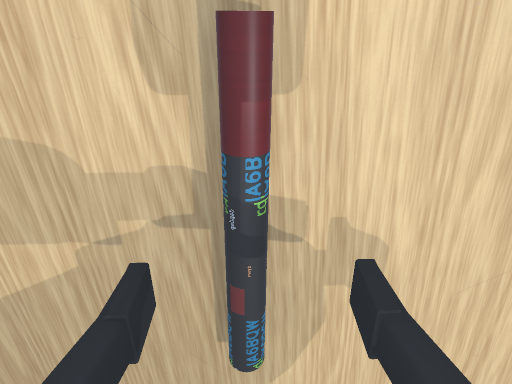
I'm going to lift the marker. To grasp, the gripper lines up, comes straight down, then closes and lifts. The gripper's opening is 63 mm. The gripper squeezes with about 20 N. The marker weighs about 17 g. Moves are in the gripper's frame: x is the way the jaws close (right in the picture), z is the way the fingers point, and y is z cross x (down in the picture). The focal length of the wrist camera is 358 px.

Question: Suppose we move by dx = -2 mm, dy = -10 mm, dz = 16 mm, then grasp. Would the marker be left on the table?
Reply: Yes
